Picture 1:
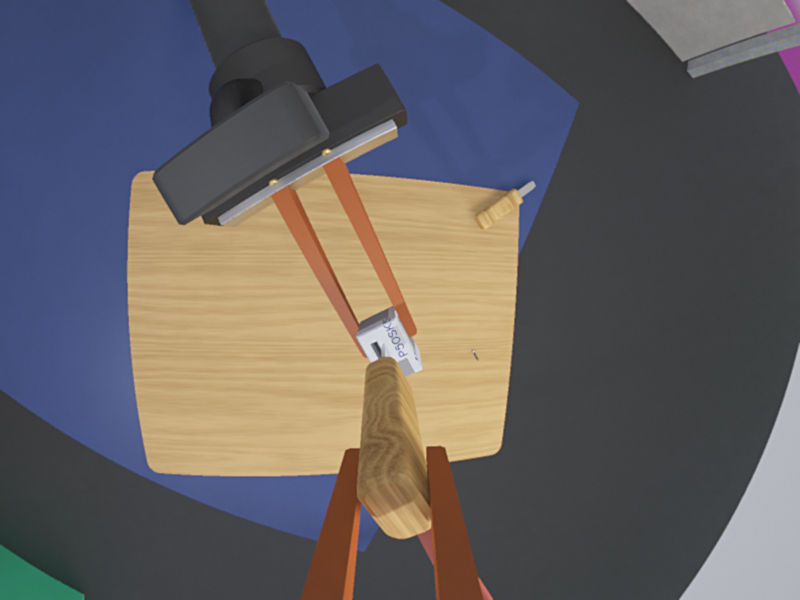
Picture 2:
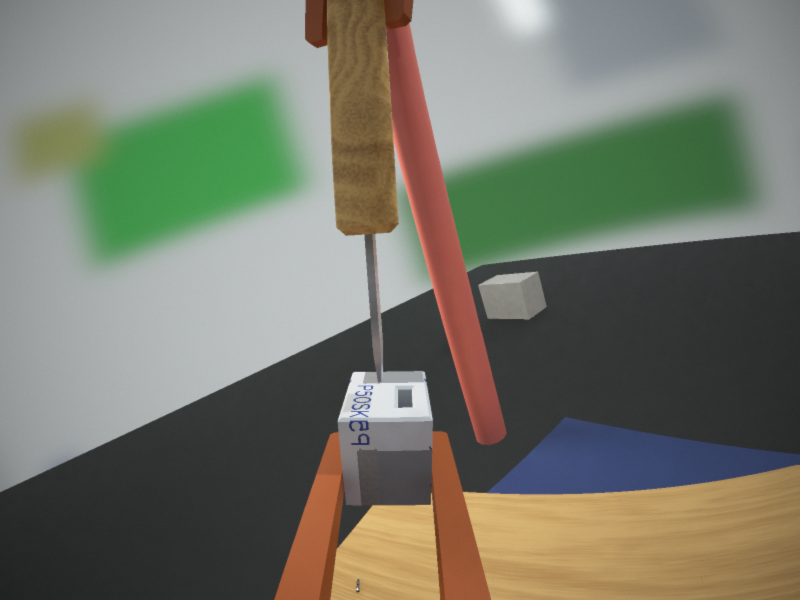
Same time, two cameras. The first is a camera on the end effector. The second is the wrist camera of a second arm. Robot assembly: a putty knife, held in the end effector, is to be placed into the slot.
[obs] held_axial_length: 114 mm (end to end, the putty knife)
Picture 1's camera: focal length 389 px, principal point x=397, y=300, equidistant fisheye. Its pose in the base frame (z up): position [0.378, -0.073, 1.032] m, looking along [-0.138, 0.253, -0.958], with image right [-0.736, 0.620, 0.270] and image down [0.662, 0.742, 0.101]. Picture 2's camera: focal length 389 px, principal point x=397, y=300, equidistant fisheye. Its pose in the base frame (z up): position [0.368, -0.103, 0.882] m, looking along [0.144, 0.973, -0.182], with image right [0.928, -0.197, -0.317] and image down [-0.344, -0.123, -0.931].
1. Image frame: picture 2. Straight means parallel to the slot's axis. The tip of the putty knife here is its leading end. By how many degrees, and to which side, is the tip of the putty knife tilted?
2° to the right
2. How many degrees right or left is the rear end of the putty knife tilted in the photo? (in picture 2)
2° left.
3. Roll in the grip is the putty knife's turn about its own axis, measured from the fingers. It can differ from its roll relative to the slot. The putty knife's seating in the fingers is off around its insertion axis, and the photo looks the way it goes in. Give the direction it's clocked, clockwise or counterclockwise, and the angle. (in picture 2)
counterclockwise, 24°
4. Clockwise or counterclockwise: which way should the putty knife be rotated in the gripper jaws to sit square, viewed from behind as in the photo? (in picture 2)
Clockwise
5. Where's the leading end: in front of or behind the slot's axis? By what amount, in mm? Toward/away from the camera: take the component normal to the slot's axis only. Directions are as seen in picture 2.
in front, 2 mm
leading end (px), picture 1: x=387, y=349
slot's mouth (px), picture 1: x=378, y=353
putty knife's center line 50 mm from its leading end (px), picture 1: x=390, y=395
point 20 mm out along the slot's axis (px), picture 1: x=377, y=368
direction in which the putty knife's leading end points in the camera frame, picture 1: [-0.04, -0.23, 0.97]
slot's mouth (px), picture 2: x=405, y=395
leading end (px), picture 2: x=380, y=376
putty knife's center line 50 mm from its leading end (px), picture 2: x=366, y=177
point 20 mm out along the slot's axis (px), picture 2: x=403, y=323
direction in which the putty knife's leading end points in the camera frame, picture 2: [0.06, 0.98, 0.18]
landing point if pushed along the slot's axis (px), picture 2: x=381, y=399
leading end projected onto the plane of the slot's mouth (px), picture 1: x=387, y=345
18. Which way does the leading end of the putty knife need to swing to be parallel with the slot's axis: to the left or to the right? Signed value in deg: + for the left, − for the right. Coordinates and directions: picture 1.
-2
